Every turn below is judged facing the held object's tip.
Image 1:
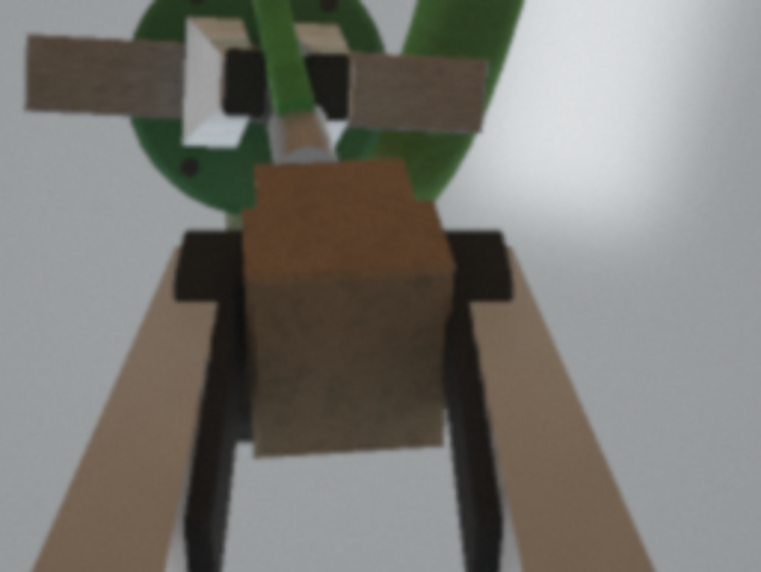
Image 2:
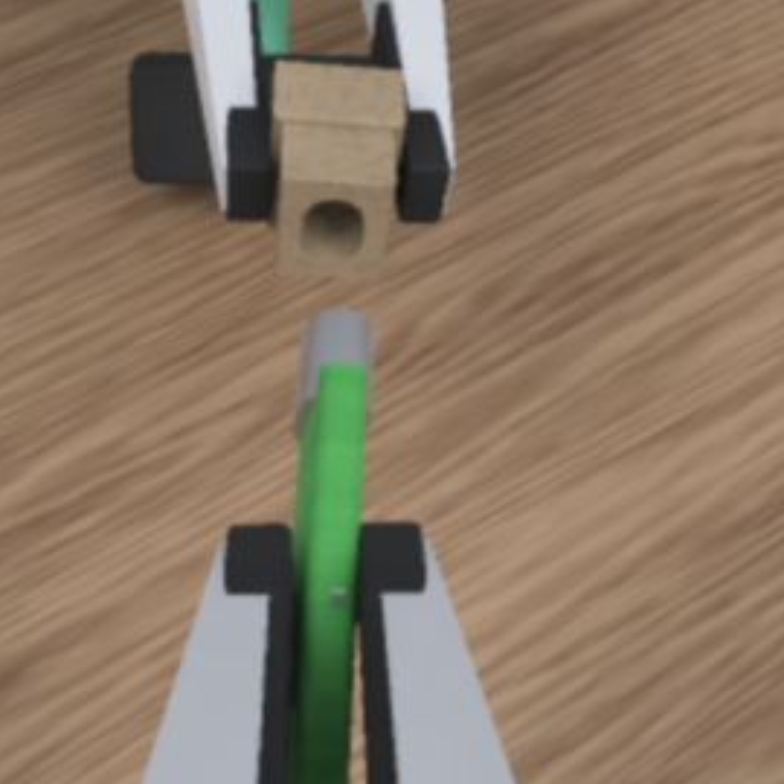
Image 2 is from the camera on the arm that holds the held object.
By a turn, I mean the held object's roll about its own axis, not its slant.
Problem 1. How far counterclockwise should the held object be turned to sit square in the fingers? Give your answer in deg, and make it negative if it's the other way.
-12
